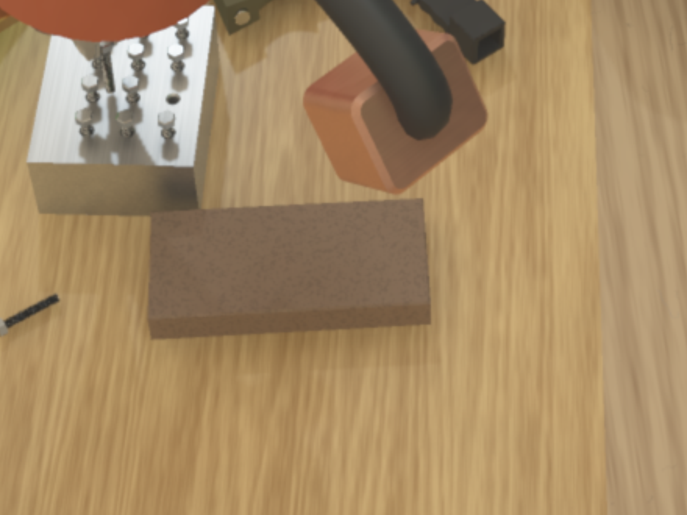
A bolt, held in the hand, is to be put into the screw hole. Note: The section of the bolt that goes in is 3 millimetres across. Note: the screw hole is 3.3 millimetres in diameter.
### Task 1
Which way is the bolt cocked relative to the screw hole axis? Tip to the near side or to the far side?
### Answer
Near side

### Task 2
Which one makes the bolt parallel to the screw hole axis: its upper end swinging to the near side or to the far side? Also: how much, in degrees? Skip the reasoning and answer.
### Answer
Near side, 9.2°

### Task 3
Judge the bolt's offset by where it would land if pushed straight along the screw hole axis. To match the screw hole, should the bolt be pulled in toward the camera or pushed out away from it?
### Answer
Pulled in

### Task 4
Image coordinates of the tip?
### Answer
(110, 90)

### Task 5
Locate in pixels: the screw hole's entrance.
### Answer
(173, 99)

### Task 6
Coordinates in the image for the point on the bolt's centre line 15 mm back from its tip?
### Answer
(105, 52)

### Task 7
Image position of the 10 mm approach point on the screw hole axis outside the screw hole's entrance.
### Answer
(170, 77)

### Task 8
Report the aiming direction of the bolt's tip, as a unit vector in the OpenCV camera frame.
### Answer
[-0.02, 0.77, 0.64]

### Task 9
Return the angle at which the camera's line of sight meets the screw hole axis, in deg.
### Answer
38.5°

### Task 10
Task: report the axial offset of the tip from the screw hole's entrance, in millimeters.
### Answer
2 mm

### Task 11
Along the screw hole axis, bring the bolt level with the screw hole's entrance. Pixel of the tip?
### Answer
(111, 94)

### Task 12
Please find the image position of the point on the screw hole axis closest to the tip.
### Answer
(172, 95)
